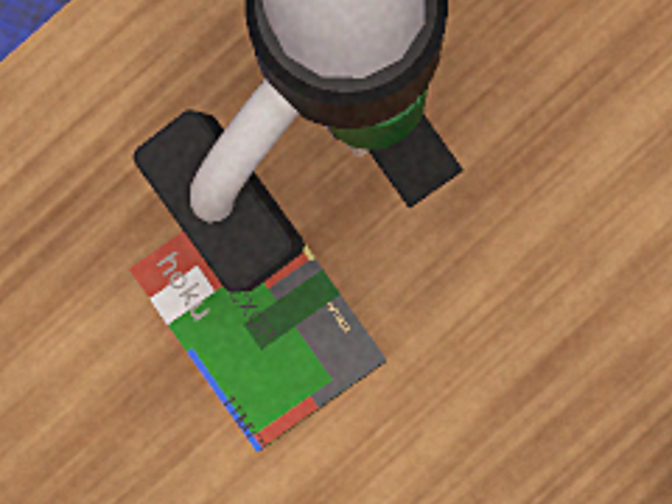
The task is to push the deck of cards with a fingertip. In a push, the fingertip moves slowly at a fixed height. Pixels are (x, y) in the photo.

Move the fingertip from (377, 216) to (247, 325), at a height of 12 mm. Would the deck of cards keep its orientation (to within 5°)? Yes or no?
Yes
